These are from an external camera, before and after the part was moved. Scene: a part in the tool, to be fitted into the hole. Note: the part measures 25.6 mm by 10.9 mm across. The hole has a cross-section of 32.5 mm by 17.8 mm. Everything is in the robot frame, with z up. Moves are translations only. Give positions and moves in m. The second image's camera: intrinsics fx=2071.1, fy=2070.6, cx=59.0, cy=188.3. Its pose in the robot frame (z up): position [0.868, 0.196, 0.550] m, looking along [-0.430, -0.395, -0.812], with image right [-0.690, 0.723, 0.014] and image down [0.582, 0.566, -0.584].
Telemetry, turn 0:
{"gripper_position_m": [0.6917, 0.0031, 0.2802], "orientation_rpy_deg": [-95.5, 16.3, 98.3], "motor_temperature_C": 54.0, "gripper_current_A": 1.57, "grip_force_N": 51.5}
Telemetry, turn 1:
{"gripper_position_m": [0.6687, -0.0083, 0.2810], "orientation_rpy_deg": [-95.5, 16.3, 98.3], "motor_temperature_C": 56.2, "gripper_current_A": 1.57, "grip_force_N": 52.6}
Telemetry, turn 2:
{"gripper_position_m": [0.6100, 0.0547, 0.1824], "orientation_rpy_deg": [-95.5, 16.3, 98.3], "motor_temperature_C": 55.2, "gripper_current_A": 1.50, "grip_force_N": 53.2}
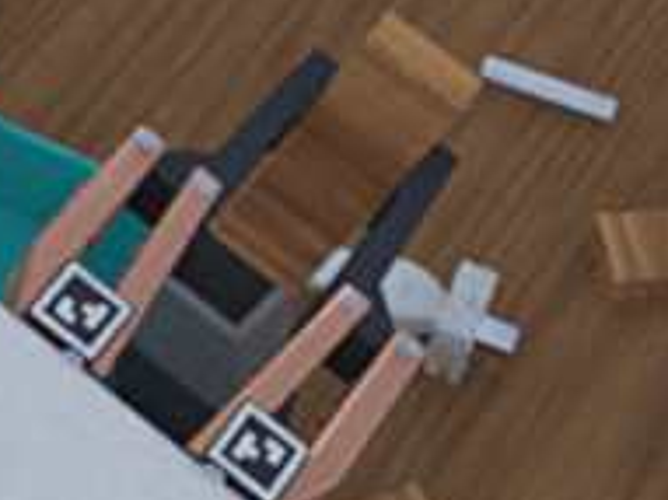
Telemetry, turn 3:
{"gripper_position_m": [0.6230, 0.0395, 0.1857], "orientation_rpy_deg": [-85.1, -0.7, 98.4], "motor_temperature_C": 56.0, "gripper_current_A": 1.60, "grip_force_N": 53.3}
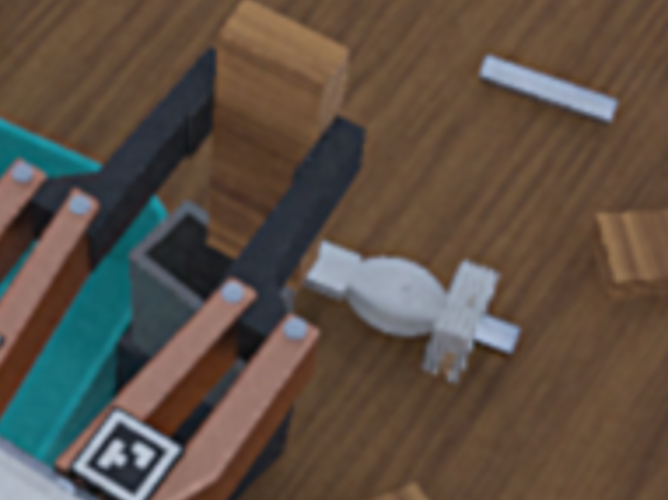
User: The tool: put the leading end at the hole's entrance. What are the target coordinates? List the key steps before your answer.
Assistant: Now at [0.6230, 0.0395, 0.1857]
Move by [-0.0035, -0.0169, -0.0290]
x: 0.6230 - 0.0035 = 0.6195
y: 0.0395 - 0.0169 = 0.0226
z: 0.1857 - 0.0290 = 0.1567
So: [0.6195, 0.0226, 0.1567]
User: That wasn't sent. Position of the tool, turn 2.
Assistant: [0.6100, 0.0547, 0.1824]
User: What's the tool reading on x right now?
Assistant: 0.6230
